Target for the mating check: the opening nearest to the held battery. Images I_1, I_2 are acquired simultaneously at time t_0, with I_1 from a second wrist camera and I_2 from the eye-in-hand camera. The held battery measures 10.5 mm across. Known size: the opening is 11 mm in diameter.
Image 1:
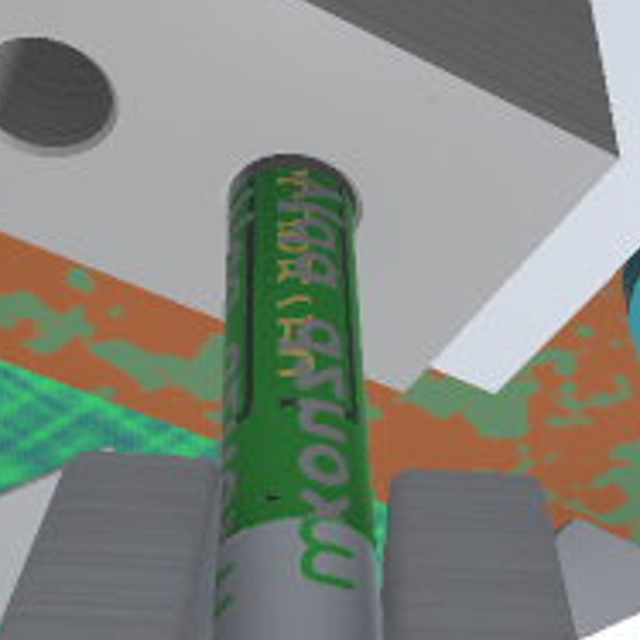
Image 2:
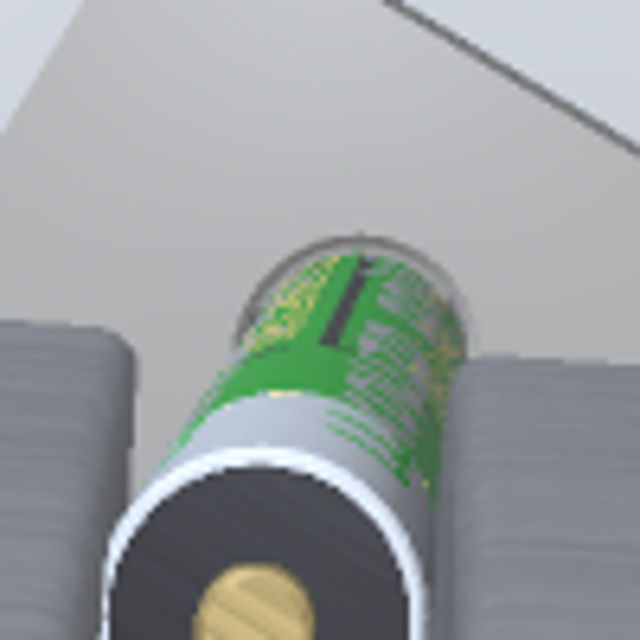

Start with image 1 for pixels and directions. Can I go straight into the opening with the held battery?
Not yet. Tilt the held battery's rear end 5 degrees left, pivoting on its tip. Then guide it straight in.
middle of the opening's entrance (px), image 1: (291,207)
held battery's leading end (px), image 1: (290,212)
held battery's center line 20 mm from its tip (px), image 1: (293,392)
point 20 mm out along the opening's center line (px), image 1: (272,388)
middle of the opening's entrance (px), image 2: (356,360)
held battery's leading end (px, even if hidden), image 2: (358,361)
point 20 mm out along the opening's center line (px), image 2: (362,446)
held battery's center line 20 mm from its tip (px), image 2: (323,450)
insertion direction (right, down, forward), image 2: [-0.05, 0.05, 1.00]
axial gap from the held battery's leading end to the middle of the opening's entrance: 0.5 mm
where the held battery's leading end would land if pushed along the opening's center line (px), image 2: (357,359)
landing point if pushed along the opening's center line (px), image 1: (290,208)
